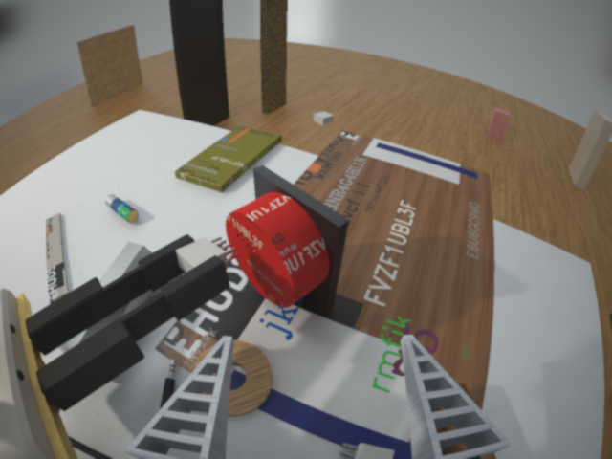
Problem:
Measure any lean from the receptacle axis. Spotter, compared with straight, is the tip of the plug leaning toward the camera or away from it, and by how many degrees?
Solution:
Away from the camera, 9.3°
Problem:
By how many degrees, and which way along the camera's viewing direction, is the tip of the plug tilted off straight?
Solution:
9.3° away from the camera
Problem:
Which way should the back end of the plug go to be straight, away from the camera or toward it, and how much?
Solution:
Away from the camera, 9.3 degrees.
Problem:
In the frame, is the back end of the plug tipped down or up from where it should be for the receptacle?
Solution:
up
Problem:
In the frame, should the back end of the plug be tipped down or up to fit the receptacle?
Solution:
down
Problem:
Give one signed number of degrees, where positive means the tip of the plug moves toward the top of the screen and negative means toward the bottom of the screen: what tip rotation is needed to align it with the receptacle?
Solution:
4.6
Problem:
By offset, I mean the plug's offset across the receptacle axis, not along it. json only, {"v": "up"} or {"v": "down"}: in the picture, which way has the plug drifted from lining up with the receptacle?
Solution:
{"v": "up"}
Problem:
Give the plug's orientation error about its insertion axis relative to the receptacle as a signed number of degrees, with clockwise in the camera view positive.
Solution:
-9.0°
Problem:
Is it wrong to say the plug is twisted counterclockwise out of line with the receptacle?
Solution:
No
